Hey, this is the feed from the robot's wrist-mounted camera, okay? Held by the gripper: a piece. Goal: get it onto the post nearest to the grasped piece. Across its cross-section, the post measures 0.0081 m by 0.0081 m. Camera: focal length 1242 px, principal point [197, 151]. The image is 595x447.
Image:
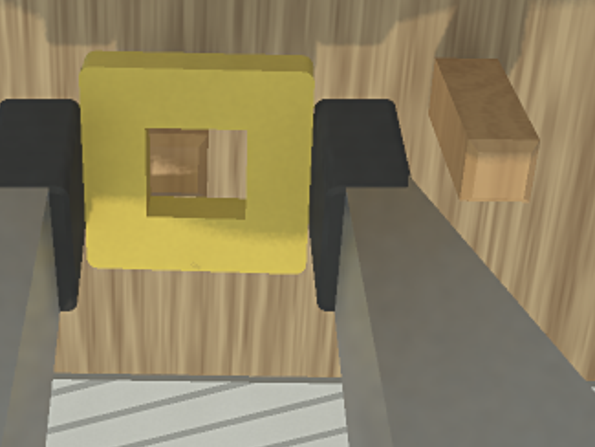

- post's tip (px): [171, 170]
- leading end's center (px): [198, 154]
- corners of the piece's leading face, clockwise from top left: [84, 49], [313, 54], [304, 252], [93, 245]
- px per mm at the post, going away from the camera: 7.7
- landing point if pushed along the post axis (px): [198, 149]
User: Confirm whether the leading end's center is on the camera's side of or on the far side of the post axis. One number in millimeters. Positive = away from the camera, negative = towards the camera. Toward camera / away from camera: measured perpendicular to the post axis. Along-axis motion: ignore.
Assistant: -3
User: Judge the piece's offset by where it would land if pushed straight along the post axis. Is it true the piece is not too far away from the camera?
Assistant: Yes
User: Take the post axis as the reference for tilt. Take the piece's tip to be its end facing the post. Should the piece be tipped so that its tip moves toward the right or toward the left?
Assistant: Its tip should move toward the left.
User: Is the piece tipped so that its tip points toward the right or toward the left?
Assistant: Its tip points toward the right.
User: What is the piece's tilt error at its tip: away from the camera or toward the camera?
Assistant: The tip is off by 2° away from the camera.
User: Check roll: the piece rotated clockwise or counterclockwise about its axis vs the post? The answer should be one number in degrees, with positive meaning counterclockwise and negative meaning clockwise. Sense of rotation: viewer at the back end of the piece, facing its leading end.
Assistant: 1
